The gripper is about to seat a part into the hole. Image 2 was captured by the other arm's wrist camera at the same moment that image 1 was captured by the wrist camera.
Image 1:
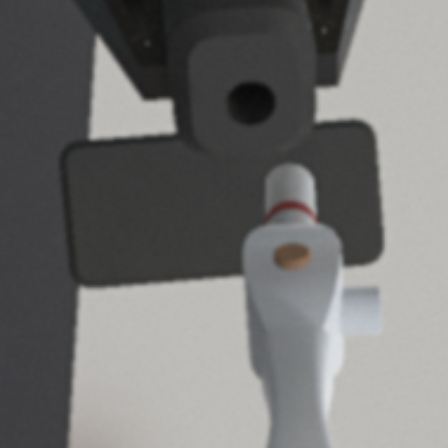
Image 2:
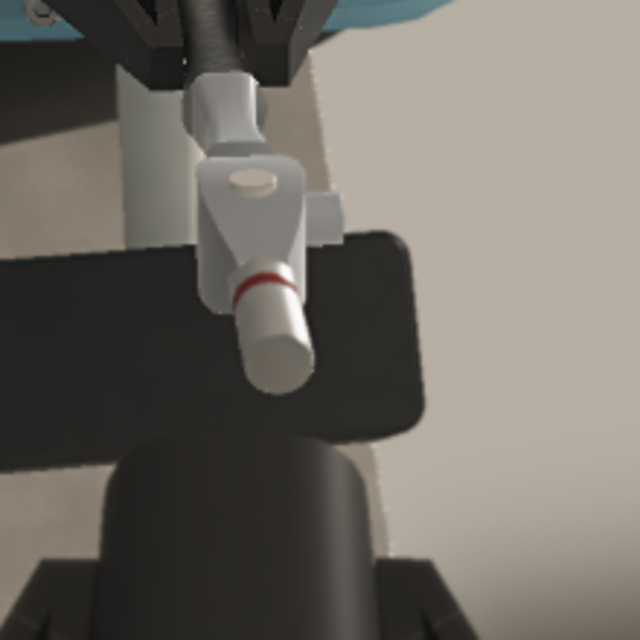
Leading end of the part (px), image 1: [289, 185]
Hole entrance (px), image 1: [250, 103]
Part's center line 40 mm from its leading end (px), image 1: [299, 436]
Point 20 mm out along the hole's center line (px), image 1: [268, 213]
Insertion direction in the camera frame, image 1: [-0.11, -0.63, 0.77]
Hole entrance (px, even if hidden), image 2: [244, 516]
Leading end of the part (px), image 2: [279, 364]
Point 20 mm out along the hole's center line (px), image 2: [243, 327]
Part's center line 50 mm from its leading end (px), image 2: [221, 98]
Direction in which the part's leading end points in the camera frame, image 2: [0.08, 0.46, -0.88]
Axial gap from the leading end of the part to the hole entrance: 15.9 mm
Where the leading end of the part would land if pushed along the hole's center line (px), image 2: [284, 518]
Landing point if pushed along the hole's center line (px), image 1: [273, 100]

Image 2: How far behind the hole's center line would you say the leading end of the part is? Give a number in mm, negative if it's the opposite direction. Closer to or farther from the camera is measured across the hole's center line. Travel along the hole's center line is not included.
+0.3

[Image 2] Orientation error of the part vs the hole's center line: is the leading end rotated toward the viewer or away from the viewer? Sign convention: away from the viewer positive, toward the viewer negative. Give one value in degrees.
-6.1

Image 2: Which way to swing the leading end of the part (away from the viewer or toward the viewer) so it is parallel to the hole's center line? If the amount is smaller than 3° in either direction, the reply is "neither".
Away

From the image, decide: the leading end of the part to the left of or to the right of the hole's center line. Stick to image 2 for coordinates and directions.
Right

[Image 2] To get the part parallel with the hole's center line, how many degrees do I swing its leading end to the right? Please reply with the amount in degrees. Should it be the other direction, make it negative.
-4.7

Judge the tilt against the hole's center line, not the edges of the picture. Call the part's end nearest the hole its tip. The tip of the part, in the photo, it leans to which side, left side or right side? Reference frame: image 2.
right

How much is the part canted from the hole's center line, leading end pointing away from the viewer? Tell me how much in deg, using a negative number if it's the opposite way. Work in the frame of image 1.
+6.7

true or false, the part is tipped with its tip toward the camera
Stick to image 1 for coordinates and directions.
false
